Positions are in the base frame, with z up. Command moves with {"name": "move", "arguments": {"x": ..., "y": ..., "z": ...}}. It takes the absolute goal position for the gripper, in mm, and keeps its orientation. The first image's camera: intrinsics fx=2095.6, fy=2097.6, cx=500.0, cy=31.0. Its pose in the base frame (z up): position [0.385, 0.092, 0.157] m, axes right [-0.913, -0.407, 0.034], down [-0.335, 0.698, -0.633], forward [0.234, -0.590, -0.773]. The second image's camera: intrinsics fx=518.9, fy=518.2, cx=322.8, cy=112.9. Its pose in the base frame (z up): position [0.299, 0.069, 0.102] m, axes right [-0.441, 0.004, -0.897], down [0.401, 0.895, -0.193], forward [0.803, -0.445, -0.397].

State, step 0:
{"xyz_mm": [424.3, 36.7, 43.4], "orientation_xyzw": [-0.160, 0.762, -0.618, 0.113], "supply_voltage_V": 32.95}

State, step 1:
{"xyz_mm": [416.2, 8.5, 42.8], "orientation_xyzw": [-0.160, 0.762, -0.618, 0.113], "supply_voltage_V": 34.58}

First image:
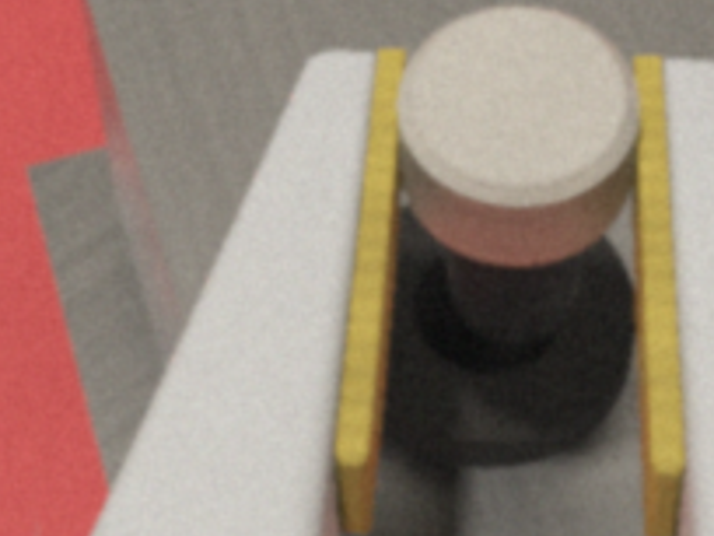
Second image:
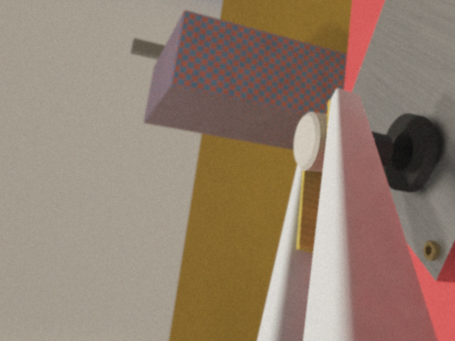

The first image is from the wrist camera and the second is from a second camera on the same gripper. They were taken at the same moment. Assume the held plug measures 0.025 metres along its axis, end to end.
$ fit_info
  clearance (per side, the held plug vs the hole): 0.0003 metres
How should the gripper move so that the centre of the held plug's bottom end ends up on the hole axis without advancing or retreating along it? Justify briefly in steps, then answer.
Now at [416.2, 8.5, 42.8]
Move by [2.8, -2.3, 0.0]
x: 416.2 + 2.8 = 419.0
y: 8.5 - 2.3 = 6.2
z: 42.8 + 0.0 = 42.8
Final answer: {"name": "move", "arguments": {"x": 419.0, "y": 6.2, "z": 42.8}}

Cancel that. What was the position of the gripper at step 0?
[424.3, 36.7, 43.4]

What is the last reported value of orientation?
[-0.160, 0.762, -0.618, 0.113]

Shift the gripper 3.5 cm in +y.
{"name": "move", "arguments": {"x": 416.2, "y": 43.5, "z": 42.8}}
